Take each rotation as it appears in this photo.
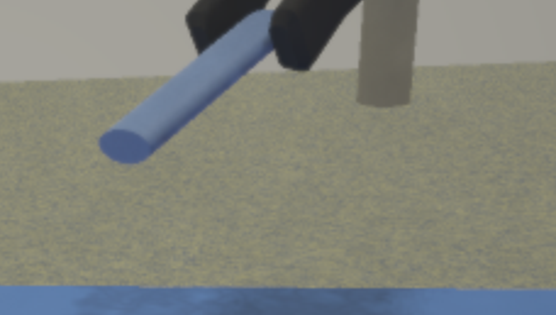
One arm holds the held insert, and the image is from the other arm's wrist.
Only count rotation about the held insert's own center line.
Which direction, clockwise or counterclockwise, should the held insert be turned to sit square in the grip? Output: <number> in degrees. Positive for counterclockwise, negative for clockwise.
-14
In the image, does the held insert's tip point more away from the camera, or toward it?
Toward
